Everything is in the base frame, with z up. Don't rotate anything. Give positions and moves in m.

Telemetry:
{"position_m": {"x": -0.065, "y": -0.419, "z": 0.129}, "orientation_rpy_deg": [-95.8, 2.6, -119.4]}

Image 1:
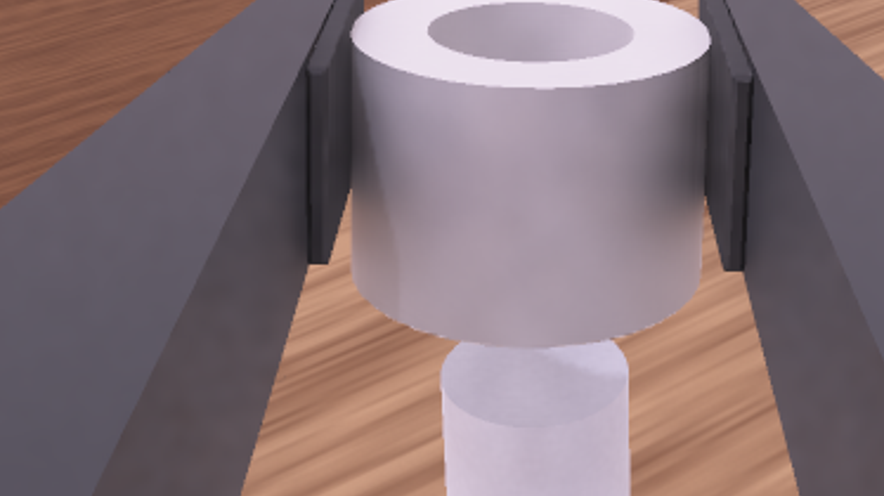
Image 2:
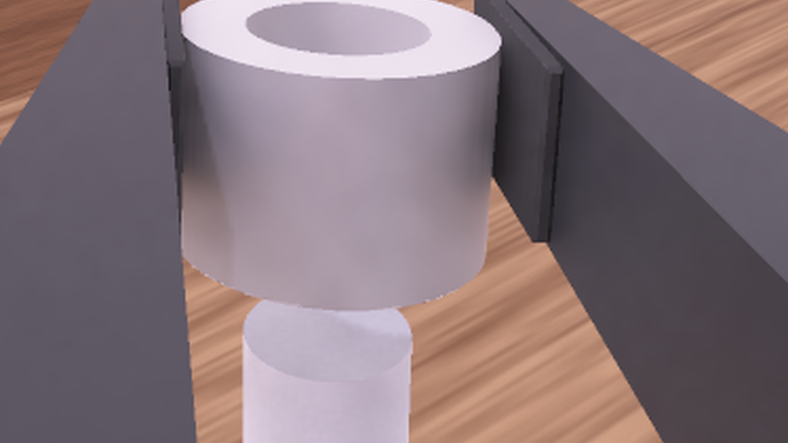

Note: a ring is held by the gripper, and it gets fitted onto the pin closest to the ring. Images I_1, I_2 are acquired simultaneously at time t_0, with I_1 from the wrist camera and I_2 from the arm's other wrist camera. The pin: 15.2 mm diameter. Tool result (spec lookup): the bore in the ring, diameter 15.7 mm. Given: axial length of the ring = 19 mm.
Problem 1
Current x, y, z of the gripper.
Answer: {"x": -0.065, "y": -0.419, "z": 0.129}
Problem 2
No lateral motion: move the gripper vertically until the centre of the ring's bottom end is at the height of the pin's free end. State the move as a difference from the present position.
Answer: {"x": 0.000, "y": 0.000, "z": -0.010}
